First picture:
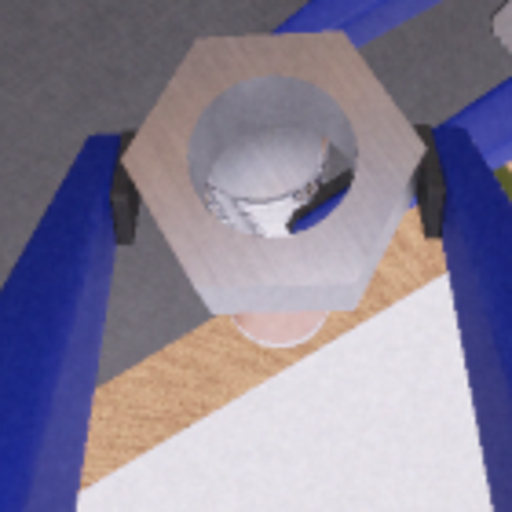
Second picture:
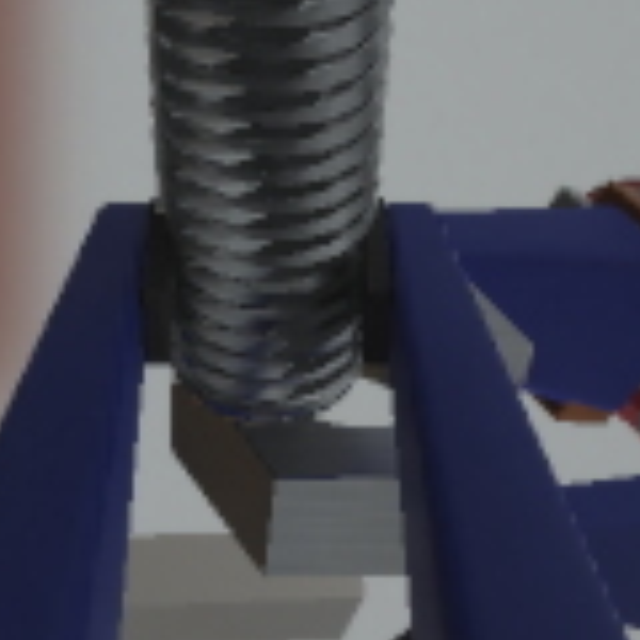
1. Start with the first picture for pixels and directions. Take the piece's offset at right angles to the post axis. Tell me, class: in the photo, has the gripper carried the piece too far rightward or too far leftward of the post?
It has carried it too far rightward.
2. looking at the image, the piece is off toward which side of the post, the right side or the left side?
the right side
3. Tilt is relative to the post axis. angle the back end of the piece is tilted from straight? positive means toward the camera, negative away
-2°
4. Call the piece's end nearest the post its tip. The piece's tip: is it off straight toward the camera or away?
Toward, by 2°.
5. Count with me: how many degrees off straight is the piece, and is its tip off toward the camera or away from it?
2 degrees, toward the camera.
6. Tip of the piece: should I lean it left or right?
Left.
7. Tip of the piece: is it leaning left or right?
Right.
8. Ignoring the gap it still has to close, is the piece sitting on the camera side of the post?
Yes
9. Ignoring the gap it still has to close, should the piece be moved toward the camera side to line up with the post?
No
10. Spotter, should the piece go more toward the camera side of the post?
No
